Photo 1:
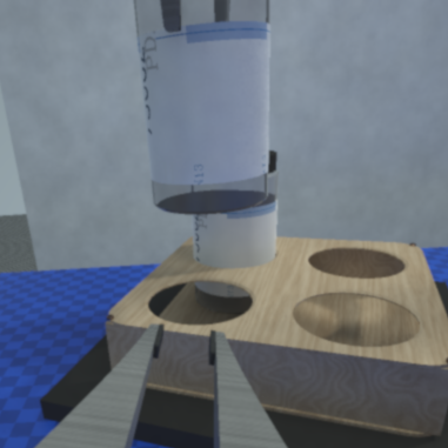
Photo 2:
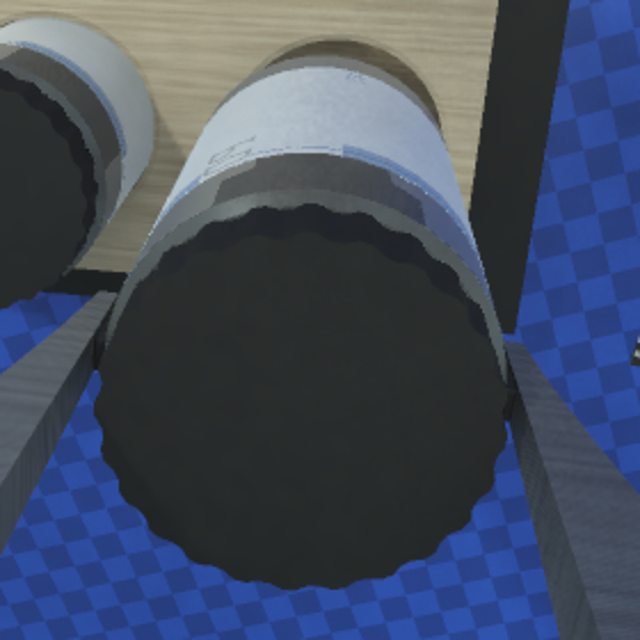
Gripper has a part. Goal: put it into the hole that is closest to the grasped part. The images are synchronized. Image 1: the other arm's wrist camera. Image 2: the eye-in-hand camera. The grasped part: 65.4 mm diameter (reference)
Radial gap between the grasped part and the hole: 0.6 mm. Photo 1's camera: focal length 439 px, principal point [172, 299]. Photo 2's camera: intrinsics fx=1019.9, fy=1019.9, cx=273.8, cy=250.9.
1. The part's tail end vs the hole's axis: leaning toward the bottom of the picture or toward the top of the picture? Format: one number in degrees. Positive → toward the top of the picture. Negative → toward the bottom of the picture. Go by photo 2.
-1
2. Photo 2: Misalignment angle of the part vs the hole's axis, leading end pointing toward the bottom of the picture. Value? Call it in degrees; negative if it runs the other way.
-1
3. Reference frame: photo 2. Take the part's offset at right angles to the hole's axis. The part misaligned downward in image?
No
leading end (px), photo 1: [209, 200]
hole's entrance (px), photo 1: [199, 299]
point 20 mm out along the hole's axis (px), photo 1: [198, 269]
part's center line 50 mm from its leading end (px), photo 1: [205, 106]
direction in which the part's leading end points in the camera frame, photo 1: [0.08, 0.90, 0.42]
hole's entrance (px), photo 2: [336, 146]
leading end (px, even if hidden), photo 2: [321, 181]
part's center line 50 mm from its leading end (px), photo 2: [314, 255]
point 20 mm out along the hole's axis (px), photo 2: [334, 164]
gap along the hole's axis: 62 mm
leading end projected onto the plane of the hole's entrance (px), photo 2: [328, 122]
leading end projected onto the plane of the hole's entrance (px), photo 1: [212, 298]
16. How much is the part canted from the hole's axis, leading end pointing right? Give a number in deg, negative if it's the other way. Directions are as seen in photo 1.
1
